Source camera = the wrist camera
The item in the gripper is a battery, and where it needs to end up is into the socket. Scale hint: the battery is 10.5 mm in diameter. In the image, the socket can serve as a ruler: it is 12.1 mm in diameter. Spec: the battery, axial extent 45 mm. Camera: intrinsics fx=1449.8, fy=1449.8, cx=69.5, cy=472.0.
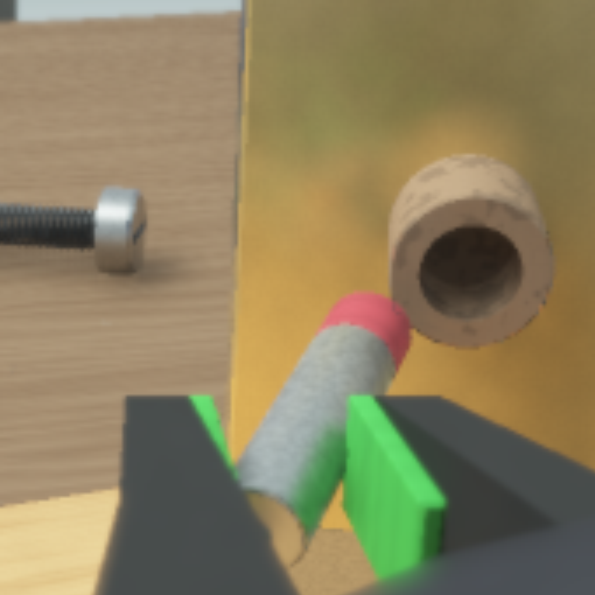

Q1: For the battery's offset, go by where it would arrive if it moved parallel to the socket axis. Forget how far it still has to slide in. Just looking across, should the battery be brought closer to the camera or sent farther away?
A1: closer
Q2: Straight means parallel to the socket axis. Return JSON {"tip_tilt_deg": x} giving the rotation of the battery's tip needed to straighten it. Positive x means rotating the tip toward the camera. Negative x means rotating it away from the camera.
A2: {"tip_tilt_deg": -6}
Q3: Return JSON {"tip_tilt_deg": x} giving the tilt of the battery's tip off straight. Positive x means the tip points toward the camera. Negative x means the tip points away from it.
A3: {"tip_tilt_deg": 6}
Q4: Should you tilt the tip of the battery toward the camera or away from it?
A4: away
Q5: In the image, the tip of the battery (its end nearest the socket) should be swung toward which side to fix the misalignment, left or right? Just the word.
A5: left
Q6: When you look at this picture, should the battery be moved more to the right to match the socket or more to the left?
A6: right
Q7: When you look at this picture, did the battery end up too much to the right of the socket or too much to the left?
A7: left
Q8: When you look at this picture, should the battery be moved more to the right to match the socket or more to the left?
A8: right
